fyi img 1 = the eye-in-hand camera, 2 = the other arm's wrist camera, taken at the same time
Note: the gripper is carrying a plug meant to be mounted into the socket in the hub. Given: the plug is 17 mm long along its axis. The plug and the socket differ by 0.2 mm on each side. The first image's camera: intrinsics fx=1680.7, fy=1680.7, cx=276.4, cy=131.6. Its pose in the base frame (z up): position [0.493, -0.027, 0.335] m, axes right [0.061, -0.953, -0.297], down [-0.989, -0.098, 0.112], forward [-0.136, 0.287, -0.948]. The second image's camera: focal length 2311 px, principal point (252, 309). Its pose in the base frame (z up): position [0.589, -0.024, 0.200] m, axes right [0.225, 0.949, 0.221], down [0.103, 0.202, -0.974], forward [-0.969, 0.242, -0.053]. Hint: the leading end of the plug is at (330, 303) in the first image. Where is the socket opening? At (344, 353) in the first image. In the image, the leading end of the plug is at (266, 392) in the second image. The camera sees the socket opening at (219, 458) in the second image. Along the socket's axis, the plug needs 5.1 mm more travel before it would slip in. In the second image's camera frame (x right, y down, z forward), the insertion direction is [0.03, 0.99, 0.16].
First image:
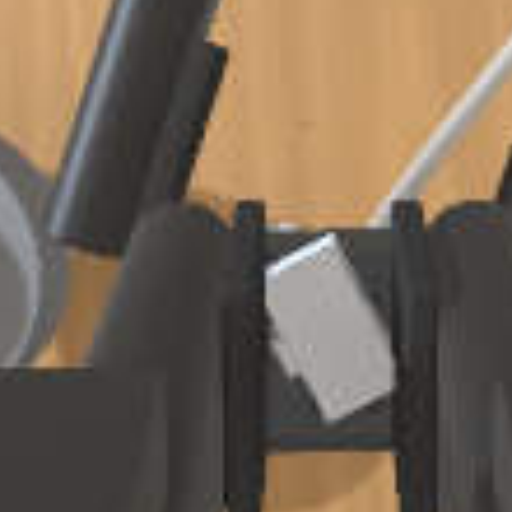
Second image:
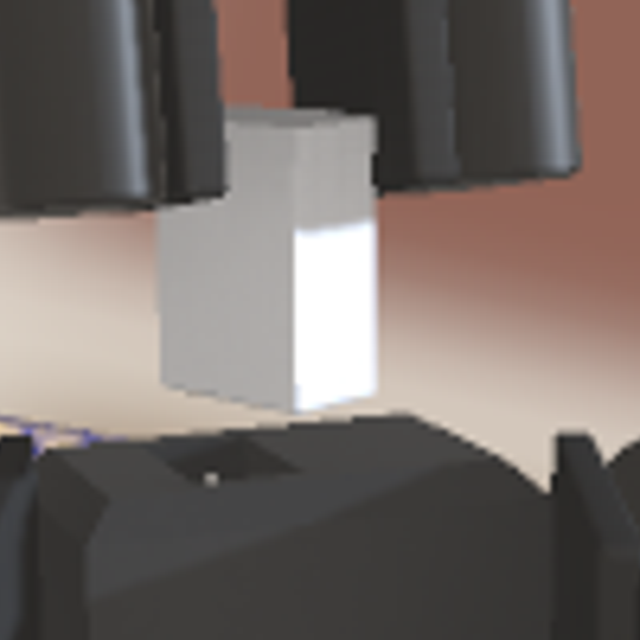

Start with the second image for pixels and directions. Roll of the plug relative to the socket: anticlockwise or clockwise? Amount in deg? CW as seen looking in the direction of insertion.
anticlockwise, 27°

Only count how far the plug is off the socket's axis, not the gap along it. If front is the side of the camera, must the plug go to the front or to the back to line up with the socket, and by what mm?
To the back, 5.3 mm.

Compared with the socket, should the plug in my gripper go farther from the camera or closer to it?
It should go farther from the camera.

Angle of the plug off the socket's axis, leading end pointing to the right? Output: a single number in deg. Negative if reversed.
-1

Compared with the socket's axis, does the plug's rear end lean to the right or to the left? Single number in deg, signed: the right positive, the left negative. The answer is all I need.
+1

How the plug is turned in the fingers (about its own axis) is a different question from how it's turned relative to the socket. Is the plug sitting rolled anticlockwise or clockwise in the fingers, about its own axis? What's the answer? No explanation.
anticlockwise

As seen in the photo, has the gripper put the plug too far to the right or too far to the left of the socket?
It has put it too far to the right.

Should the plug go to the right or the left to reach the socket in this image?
The left
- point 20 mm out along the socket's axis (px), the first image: (346, 406)
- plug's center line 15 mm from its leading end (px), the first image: (330, 332)
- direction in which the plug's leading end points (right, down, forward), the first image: [0.03, -0.06, 1.00]
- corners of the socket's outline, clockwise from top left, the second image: (140, 445), (244, 435), (304, 472), (193, 484)
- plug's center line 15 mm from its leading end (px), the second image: (261, 142)
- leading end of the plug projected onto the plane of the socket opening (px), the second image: (269, 476)
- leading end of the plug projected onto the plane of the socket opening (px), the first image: (330, 292)

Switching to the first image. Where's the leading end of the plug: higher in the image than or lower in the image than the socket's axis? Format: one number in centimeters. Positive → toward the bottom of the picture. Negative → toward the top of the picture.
-0.59

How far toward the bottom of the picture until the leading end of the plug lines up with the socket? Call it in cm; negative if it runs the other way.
+0.59
